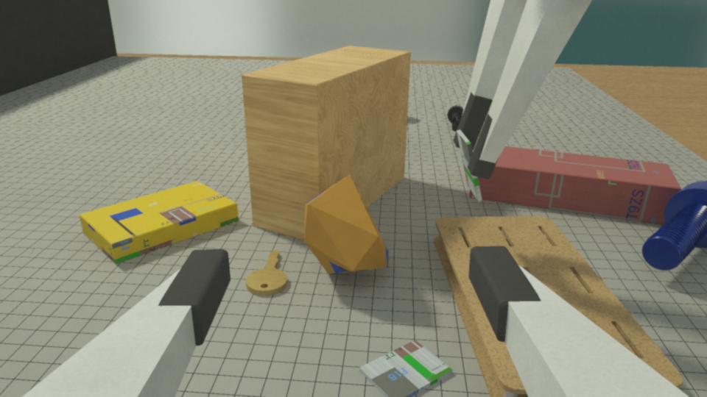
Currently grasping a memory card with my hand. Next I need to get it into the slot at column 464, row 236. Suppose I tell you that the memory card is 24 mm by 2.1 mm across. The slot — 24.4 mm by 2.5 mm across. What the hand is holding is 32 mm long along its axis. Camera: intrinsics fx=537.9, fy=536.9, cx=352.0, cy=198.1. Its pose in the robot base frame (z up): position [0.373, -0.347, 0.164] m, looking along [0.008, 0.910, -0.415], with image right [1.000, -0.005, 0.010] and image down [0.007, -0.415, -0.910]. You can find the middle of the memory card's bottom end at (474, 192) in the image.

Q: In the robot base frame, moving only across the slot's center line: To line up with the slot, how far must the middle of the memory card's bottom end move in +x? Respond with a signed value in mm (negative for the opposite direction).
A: 0
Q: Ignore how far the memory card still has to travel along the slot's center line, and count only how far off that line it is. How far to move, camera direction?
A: 11 mm away from the camera.
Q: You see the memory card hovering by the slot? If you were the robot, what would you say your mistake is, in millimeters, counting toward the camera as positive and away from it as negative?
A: +11 mm
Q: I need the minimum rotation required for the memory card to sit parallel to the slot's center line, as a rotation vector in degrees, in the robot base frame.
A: [0, 16, 0]
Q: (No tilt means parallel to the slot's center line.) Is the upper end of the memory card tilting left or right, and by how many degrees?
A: Left, 15 degrees
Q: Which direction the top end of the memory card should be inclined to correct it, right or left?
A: It should be inclined to the right.
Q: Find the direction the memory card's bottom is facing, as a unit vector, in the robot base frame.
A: [0.27, -0.01, -0.96]
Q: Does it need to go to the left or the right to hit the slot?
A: left
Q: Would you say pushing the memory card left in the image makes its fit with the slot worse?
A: No
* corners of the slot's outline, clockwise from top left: (457, 227), (461, 227), (471, 247), (467, 247)
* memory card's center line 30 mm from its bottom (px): (464, 140)
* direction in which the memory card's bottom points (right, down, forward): [0.26, 0.88, 0.39]
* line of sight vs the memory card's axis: 64°
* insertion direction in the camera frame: [-0.01, 0.91, 0.41]
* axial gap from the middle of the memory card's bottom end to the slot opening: 33 mm
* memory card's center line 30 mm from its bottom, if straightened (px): (480, 138)
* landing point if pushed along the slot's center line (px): (468, 246)
